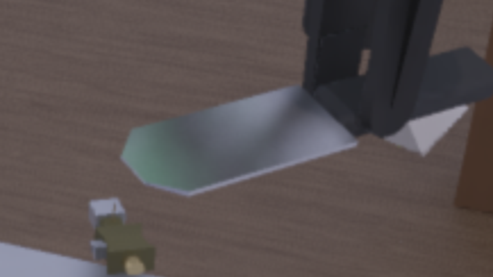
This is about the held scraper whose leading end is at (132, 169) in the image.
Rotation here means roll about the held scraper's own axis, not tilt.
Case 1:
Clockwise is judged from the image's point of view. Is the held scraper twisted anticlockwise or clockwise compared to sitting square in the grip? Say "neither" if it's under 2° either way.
clockwise

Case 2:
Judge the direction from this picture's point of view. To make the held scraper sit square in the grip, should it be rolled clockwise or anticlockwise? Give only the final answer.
anticlockwise
